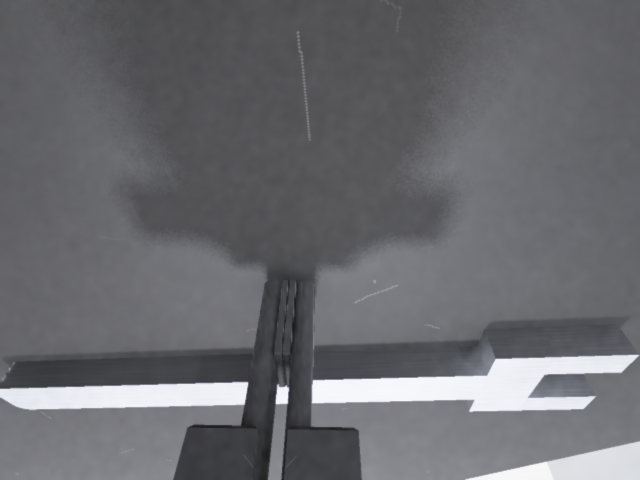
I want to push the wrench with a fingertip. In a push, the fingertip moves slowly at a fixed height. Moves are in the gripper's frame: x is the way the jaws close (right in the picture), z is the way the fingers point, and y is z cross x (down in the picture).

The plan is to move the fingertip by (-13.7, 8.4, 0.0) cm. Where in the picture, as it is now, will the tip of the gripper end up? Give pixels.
(32, 395)

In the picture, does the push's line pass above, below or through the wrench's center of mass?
Above it

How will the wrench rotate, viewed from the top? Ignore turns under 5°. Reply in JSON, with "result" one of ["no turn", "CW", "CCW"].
{"result": "CCW"}
